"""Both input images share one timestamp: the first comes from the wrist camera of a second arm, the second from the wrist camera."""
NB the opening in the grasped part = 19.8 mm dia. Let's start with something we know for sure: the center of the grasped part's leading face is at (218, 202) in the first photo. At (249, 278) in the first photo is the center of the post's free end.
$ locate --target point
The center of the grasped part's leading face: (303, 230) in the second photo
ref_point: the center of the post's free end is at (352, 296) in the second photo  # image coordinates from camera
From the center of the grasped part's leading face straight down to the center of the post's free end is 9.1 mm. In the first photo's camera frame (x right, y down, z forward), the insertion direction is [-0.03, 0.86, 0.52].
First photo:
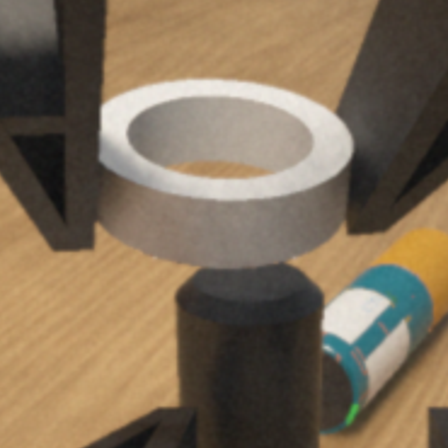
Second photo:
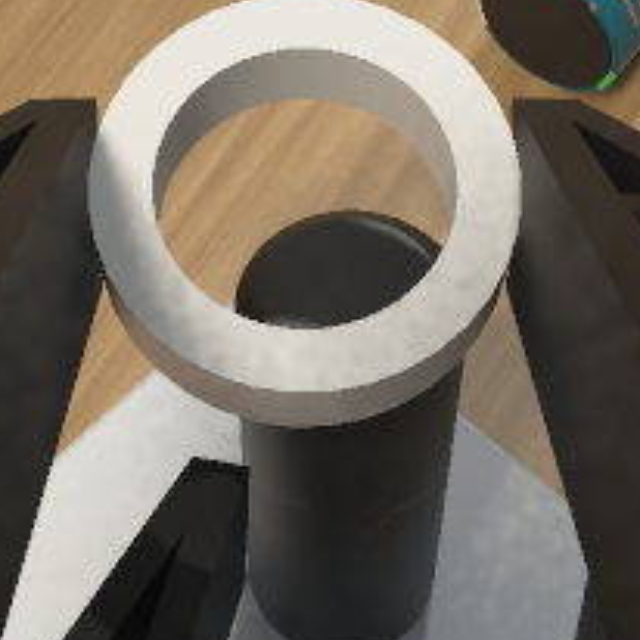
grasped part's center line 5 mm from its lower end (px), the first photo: (220, 160)
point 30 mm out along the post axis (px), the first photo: (250, 1)
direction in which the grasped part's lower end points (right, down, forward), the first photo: [-0.08, 0.76, 0.65]
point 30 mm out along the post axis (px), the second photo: (362, 43)
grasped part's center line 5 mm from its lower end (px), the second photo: (304, 201)
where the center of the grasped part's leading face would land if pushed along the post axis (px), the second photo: (303, 297)
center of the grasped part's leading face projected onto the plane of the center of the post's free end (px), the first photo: (219, 280)

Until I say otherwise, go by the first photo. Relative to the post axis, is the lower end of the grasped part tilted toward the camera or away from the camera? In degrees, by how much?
away, 10 degrees

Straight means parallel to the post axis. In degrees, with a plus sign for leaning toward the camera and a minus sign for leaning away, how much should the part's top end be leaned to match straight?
-10°

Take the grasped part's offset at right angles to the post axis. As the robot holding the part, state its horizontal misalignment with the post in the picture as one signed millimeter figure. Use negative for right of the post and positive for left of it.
+3.4 mm

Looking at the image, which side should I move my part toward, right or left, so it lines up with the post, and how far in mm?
Right, 3.4 mm

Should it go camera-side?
No.

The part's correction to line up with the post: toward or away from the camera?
Away

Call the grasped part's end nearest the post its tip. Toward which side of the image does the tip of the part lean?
Left

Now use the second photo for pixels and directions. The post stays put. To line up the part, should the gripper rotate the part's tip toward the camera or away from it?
Rotate the tip 10° toward the camera.

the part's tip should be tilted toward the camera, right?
yes
